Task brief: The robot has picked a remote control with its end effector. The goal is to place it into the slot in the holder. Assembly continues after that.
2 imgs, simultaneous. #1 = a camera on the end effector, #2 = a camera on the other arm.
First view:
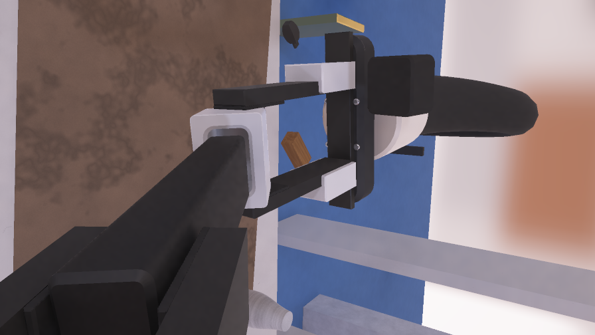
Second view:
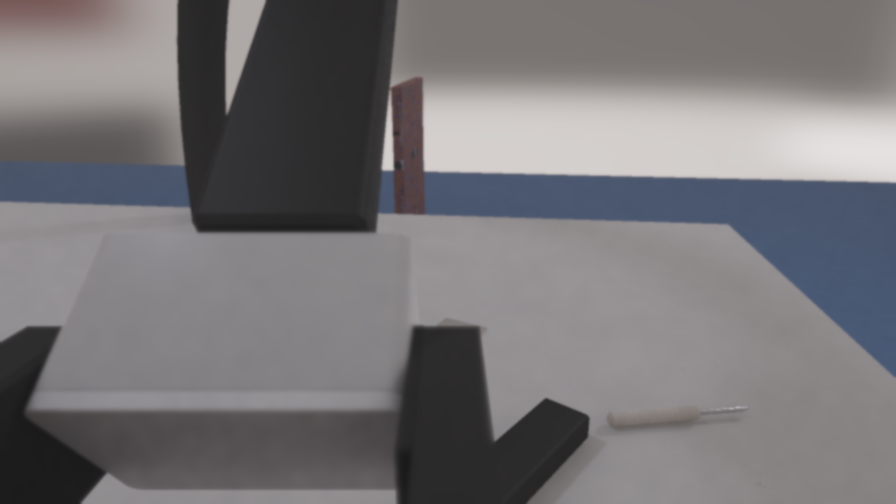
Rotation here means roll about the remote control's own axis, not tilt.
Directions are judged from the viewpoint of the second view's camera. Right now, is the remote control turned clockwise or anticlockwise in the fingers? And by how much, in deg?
clockwise, 3.2°

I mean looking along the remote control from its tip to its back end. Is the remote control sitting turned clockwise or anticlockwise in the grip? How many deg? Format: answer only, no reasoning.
clockwise, 3.2°
